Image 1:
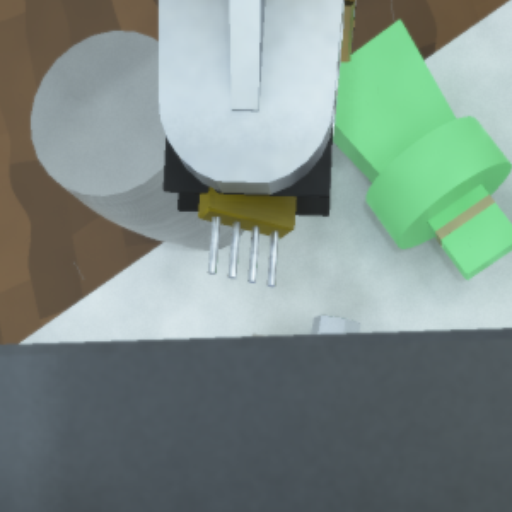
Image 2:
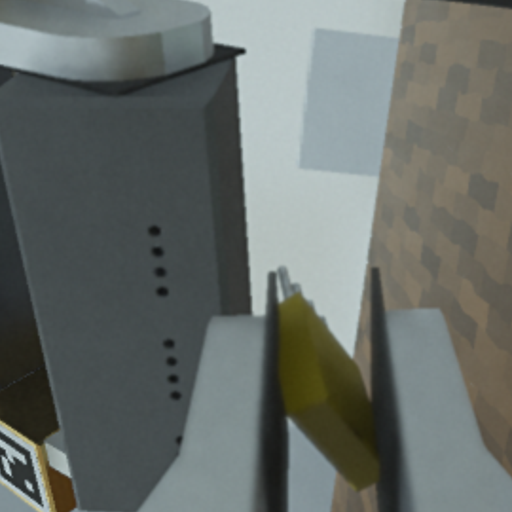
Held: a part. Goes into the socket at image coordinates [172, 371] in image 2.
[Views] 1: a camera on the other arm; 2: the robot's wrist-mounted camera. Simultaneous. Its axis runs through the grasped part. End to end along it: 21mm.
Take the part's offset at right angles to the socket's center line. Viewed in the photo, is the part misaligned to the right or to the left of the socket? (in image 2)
Right
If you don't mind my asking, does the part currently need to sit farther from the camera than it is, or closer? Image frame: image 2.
farther
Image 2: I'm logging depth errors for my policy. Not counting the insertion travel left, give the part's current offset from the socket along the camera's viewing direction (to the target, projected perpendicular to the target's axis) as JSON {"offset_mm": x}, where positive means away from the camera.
{"offset_mm": -19.4}
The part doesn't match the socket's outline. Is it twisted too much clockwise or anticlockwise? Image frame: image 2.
anticlockwise
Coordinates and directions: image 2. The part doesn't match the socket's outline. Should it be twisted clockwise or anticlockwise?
clockwise
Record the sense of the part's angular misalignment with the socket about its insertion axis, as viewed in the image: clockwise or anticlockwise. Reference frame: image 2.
anticlockwise
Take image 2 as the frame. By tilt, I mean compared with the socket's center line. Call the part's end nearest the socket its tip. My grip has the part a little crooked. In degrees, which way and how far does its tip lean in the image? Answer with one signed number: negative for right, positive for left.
14.4°
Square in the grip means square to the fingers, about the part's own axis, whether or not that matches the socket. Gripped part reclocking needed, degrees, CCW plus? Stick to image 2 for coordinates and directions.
-28.4°
